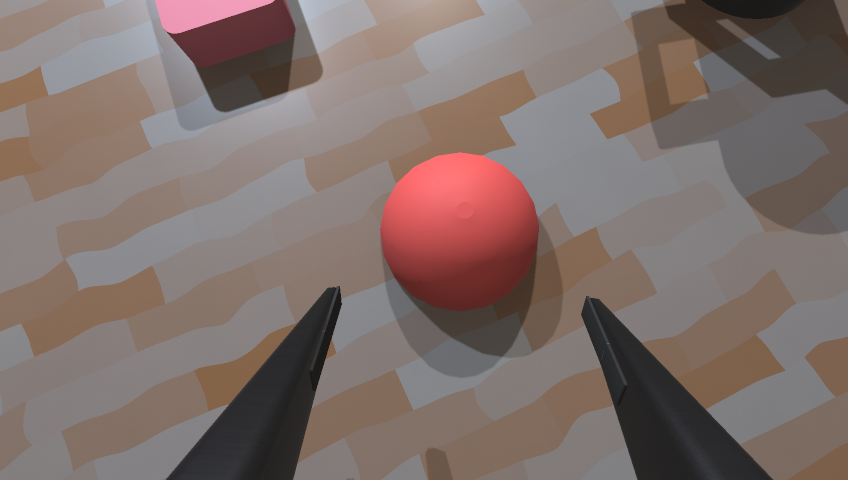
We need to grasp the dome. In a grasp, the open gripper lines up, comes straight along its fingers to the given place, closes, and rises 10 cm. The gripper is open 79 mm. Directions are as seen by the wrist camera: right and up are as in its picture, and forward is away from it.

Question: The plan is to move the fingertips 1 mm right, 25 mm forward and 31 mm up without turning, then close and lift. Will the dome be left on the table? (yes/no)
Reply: yes

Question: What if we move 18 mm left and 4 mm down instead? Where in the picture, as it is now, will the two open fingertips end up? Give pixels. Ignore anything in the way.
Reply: (285, 307) and (526, 317)

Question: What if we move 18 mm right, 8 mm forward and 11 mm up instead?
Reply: (396, 260) and (625, 269)
